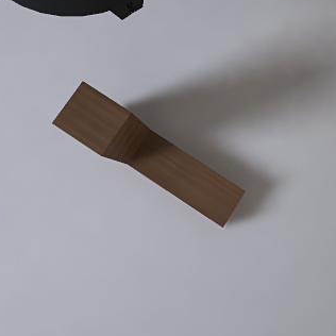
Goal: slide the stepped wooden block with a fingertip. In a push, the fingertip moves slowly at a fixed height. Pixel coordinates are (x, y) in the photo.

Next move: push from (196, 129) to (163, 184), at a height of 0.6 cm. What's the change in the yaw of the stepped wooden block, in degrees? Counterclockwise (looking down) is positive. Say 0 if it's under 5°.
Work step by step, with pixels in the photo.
In the photo, it goes mostly down.
The center of mass is at (131, 142). Projected to the push's height, it's at (138, 146).
The push's line passes right of the center of mass.
Pushing down, right of the center of mass, turns it clockwise.
Answer: -40
